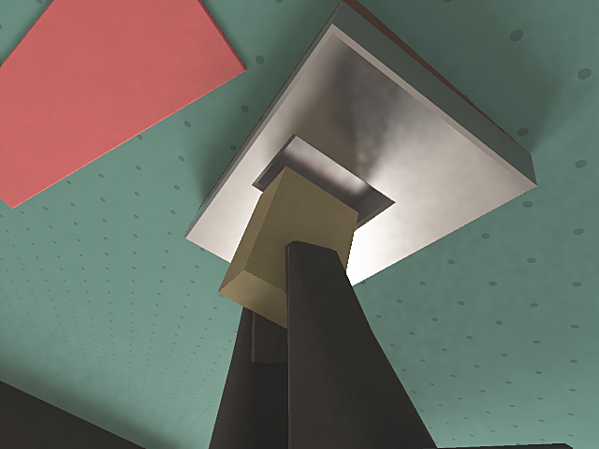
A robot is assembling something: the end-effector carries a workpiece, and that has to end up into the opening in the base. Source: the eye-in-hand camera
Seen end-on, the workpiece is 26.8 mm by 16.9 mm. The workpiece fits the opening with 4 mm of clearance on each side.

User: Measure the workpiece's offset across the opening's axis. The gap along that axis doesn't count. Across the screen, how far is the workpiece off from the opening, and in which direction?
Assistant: 2.7 mm to the left
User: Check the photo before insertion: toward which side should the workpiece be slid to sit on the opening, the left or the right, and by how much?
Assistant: The right, 2.7 mm
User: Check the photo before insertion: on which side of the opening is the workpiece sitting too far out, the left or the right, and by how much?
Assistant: The left, 2.7 mm
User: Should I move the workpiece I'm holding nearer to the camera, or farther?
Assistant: I should move it nearer.
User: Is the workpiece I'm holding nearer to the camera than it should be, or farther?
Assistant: It's farther than it should be.
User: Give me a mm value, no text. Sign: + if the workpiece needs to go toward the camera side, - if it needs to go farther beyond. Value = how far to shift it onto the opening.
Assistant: 2.7
